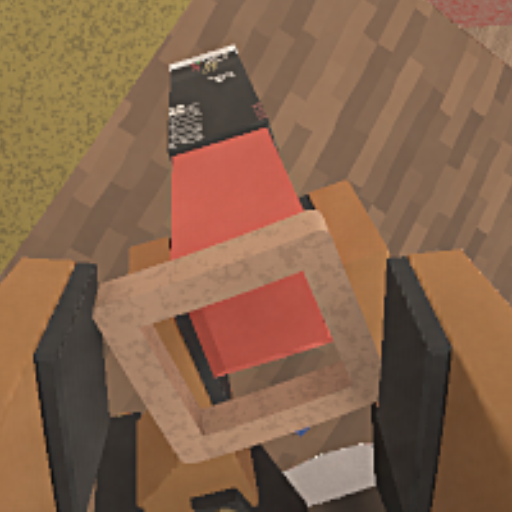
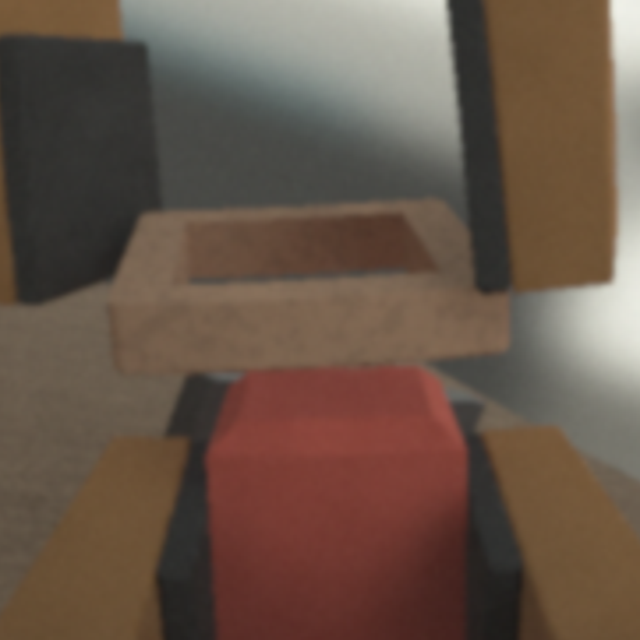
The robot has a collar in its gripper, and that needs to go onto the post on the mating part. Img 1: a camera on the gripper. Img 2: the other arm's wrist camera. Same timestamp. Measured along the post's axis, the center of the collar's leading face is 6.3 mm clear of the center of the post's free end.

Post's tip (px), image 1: (262, 312)
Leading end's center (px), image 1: (245, 334)
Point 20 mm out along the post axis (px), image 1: (284, 406)
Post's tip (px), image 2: (334, 391)
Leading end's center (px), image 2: (303, 307)
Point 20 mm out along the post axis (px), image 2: (328, 126)
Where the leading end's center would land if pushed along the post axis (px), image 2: (305, 386)
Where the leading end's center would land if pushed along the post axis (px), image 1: (241, 308)
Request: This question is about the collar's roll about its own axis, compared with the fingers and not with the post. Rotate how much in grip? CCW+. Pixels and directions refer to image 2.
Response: -20°
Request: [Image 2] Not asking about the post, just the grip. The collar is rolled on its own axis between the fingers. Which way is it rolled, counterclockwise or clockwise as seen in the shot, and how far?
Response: Counterclockwise, 20°
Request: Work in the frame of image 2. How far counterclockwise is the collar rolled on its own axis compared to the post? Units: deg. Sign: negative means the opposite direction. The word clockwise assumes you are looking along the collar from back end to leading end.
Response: 4
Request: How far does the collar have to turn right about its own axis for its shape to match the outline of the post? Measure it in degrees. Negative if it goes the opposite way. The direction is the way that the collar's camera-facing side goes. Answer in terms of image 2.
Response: -4
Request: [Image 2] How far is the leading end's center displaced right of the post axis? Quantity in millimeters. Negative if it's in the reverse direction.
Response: -2
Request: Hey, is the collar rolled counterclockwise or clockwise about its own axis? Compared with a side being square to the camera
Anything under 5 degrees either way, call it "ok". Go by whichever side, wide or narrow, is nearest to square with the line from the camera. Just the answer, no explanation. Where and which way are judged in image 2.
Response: ok
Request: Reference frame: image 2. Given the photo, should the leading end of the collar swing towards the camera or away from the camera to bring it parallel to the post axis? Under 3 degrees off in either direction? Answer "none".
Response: Towards
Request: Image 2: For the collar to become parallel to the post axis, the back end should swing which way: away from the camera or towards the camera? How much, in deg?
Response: Away, 6 degrees
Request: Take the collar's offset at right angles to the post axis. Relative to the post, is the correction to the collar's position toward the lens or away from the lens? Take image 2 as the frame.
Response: Toward the lens
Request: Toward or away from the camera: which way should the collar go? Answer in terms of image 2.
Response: Toward the camera
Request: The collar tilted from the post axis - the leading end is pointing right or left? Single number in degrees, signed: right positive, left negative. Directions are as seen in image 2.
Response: 1
